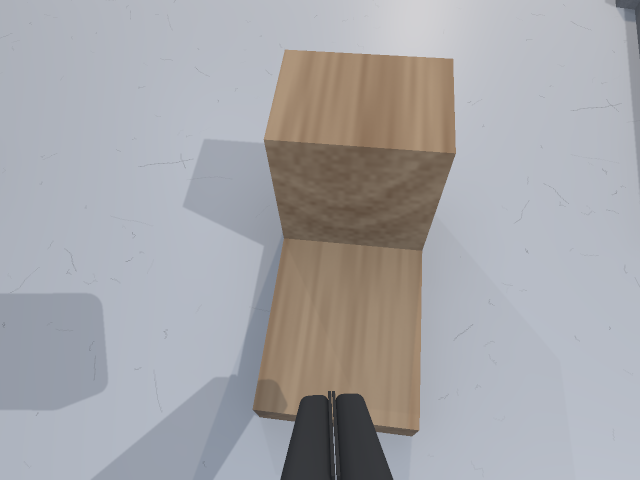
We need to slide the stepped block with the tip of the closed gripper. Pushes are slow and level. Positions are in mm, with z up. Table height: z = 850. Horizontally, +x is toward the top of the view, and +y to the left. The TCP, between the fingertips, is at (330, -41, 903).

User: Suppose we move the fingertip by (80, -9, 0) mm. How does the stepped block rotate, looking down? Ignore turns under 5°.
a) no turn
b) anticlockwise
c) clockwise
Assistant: a

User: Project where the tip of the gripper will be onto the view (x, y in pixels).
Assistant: (357, 150)

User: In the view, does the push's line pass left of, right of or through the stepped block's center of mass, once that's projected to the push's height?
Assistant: Through it
